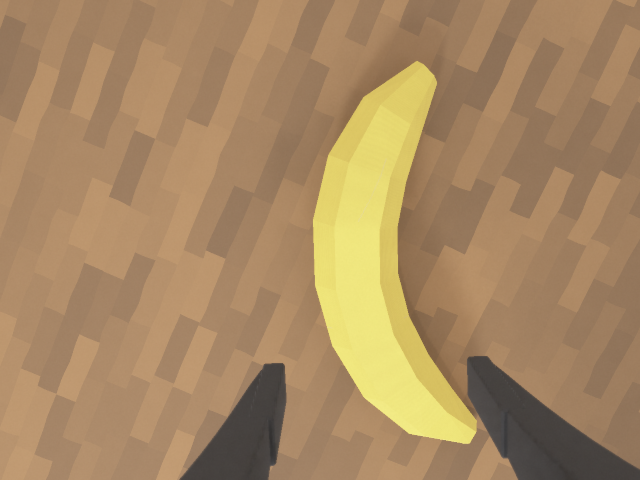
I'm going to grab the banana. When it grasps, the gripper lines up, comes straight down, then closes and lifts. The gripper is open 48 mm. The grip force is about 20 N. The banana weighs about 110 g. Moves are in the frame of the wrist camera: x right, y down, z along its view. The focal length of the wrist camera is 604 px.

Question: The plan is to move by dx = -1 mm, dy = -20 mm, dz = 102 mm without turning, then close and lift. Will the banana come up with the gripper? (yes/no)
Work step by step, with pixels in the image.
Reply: Open fingertips: [296, 280] and [407, 276]
Their height above the table: 10 mm
Way in: clear.
The fingers overlap it by 21 mm from their tips.
Width at the pads: 36 mm
Once gripped, the pads press on it about 5° from head-on.
Weight: about 110 g
Center of mass: [379, 275], 10 mm horizontally from the middle of where it's gripped
The pads can hold that.
Answer: yes
